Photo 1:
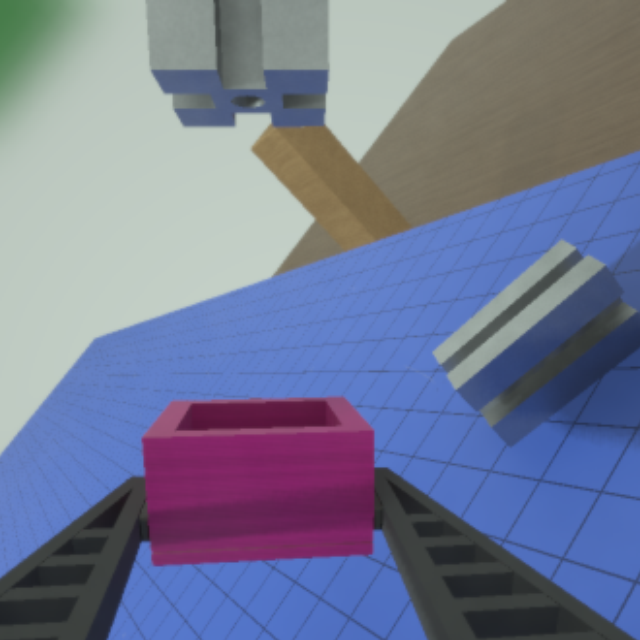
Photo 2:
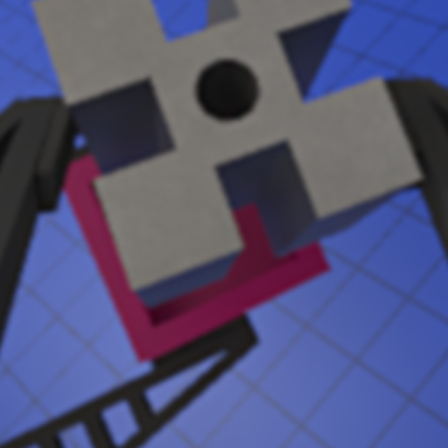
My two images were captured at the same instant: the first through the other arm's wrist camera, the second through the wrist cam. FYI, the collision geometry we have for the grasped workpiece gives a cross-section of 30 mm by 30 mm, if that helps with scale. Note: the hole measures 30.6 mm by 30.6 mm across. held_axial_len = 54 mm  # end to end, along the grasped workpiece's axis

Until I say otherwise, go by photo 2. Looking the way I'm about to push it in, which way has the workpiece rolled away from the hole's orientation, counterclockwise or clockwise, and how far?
Clockwise, 4°.
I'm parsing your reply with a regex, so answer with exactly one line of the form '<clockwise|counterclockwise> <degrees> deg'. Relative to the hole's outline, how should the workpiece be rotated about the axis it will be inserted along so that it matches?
counterclockwise 4 deg
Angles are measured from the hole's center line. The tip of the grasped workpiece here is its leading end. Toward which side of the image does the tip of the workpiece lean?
Left
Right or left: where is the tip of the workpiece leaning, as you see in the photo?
left
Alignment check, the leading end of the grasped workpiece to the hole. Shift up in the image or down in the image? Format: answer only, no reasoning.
down
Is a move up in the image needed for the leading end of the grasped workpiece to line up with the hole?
no
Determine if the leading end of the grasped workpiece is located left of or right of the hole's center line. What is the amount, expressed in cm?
right, 0.5 cm
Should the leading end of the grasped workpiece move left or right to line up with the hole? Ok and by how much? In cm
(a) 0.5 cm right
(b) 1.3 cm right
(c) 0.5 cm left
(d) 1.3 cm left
c
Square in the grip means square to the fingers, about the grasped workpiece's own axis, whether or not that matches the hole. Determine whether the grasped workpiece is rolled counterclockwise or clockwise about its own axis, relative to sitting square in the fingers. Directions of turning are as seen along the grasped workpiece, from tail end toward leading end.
counterclockwise
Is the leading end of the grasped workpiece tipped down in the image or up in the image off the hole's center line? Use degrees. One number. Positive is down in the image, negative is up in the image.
1
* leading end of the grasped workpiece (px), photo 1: (248, 101)
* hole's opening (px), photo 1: (259, 413)
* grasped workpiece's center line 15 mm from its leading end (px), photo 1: (244, 14)
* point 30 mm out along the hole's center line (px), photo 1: (254, 261)
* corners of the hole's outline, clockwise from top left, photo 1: (191, 403), (325, 400), (343, 425), (174, 431)
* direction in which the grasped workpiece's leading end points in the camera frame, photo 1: [0.01, 0.98, 0.19]
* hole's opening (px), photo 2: (193, 220)
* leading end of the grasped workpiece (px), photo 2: (213, 169)
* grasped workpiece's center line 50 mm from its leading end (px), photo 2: (226, 97)
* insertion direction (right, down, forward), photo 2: [-0.09, 0.22, 0.97]
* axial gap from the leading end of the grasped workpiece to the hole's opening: 5.9 cm
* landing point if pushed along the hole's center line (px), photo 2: (219, 207)
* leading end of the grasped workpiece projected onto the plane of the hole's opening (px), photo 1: (259, 409)
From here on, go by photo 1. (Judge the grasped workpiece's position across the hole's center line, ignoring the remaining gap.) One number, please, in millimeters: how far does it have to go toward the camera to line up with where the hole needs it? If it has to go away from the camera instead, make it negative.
+6 mm
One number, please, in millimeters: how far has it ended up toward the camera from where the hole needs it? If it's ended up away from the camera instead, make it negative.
-6 mm
